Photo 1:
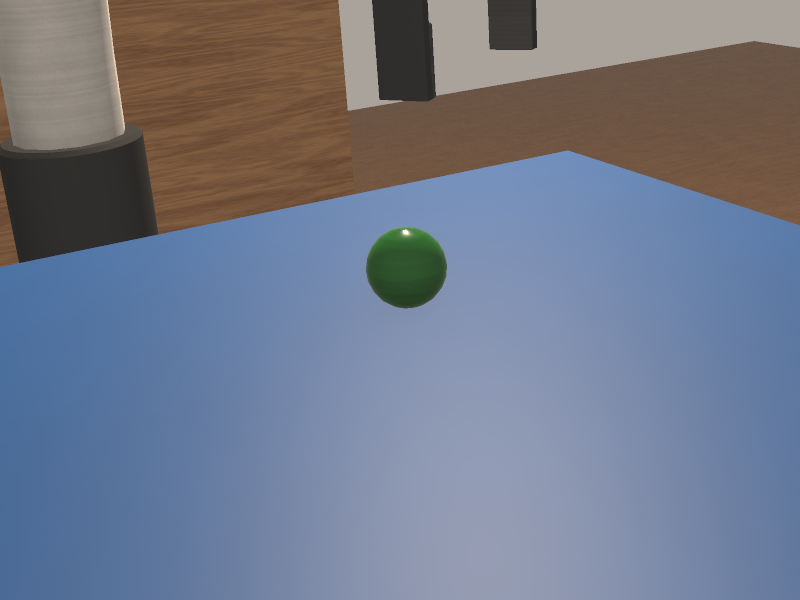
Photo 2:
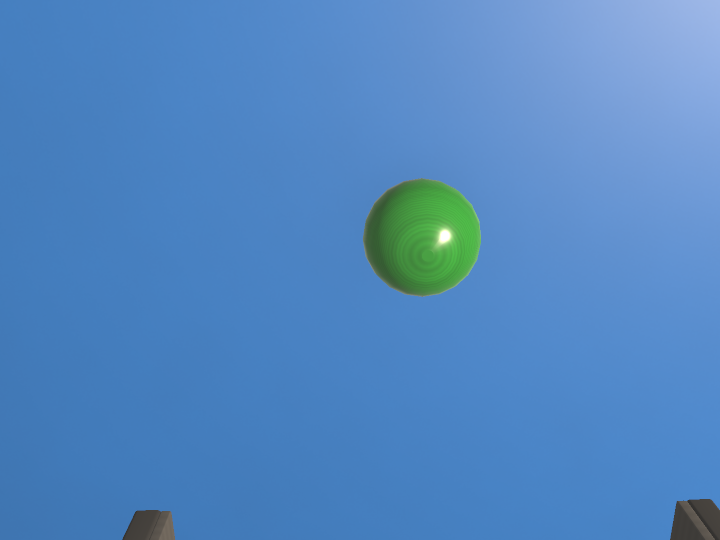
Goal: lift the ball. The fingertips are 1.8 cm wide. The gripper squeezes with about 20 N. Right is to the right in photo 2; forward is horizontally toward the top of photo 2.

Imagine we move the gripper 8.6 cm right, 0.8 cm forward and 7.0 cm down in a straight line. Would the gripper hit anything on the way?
No
